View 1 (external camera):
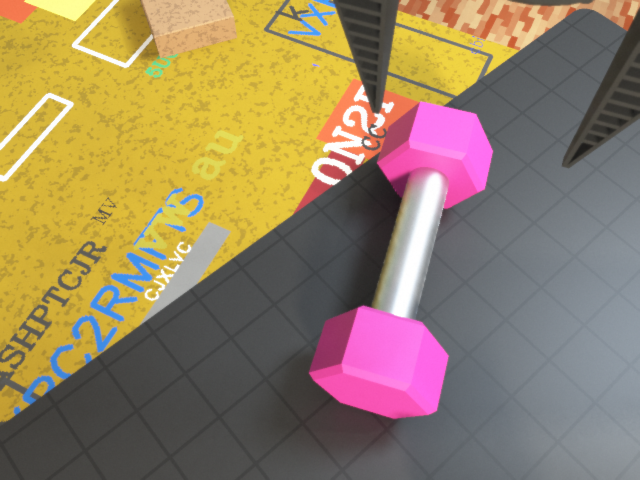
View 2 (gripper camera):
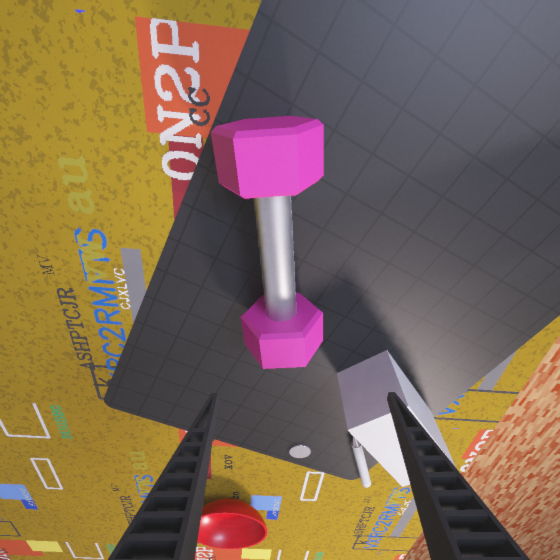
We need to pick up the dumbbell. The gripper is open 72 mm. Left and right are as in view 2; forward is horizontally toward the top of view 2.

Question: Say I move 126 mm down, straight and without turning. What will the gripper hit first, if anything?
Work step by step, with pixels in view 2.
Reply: Path of the gripper's tip: (302, 395) to (292, 256)
Height above the table: 143 mm to 16 mm
Nothing is in the way.
Answer: Nothing
